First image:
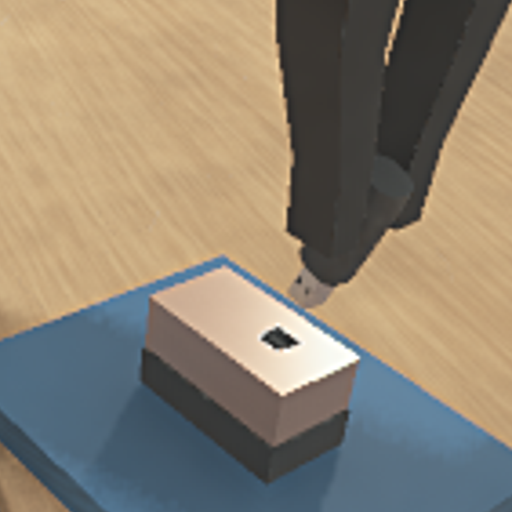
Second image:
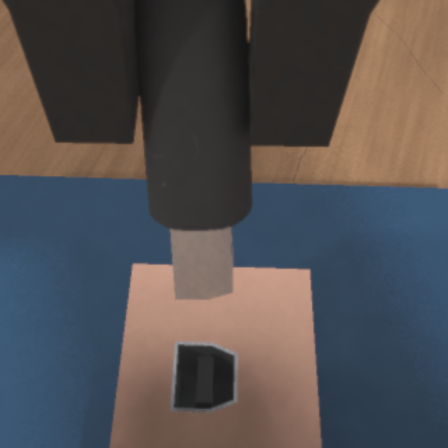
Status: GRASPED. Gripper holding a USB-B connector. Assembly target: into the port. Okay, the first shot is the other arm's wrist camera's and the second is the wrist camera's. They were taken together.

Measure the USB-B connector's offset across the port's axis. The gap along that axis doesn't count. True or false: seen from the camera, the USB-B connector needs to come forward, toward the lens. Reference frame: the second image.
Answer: True
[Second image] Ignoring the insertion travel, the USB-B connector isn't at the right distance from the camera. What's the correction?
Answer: Bring it closer to the camera.
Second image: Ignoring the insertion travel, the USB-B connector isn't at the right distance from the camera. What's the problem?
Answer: It's too far from the camera.
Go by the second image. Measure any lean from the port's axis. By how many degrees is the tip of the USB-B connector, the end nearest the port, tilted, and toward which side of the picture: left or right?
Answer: 2° to the right
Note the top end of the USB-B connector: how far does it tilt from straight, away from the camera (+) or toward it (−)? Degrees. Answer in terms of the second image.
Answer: 21°
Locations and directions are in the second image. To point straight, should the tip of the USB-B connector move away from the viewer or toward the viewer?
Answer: away
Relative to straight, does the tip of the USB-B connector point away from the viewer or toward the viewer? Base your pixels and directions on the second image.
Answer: toward
